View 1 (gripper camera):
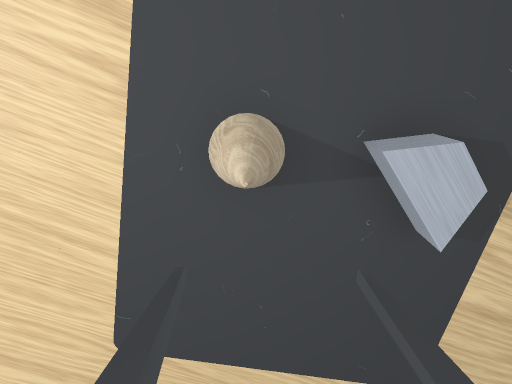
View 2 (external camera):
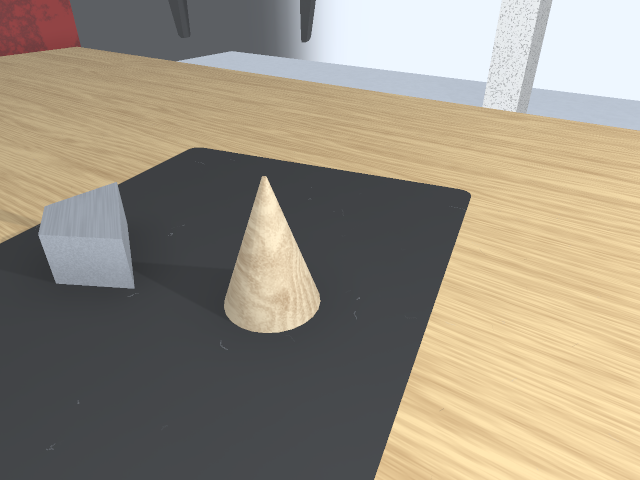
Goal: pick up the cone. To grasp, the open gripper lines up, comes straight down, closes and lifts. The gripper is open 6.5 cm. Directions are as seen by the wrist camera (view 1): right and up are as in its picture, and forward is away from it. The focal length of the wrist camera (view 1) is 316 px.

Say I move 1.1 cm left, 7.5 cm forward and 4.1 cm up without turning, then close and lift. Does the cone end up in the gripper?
Yes

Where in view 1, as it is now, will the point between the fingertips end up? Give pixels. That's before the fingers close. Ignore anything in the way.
[247, 176]

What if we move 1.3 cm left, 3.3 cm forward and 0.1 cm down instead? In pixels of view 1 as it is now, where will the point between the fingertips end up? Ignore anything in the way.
[241, 259]
